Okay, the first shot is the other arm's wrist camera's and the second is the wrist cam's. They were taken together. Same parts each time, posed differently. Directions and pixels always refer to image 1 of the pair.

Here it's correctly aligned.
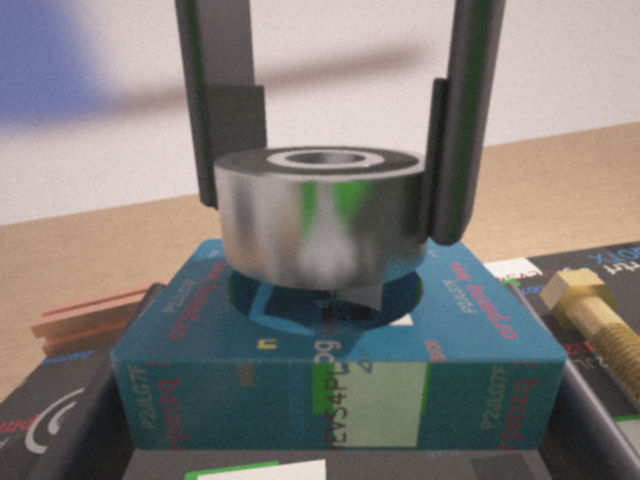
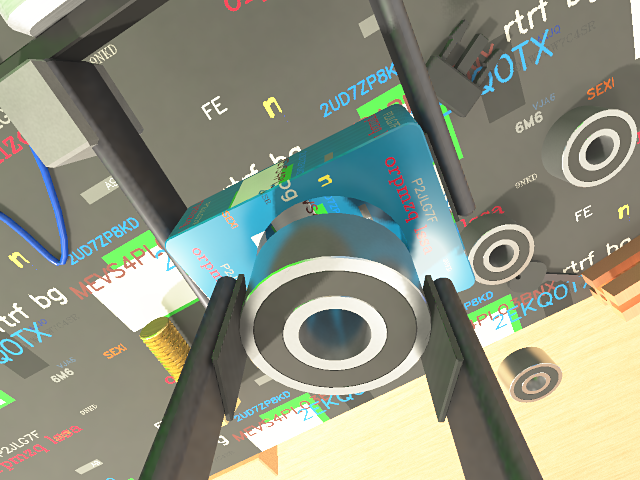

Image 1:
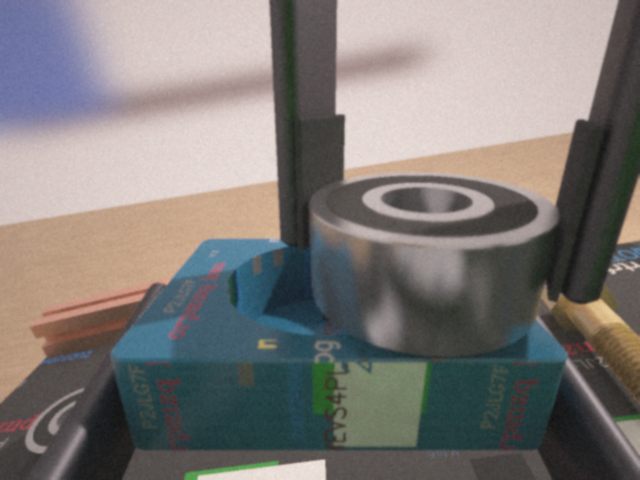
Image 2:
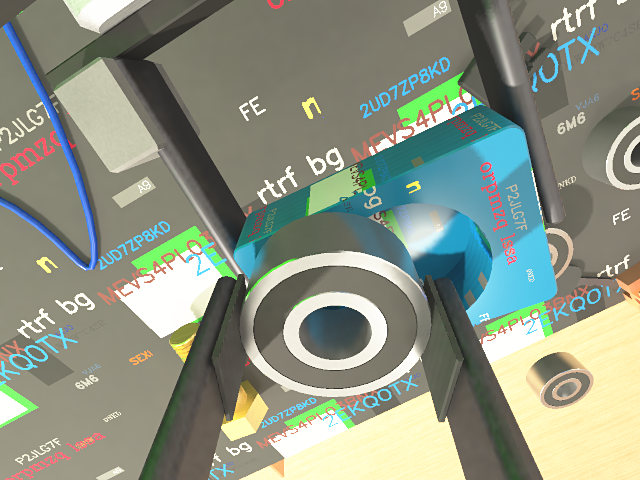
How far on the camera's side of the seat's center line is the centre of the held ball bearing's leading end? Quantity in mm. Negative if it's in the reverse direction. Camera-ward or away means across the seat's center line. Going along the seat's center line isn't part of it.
6
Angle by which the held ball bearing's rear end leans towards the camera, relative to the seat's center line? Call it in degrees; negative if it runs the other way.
2
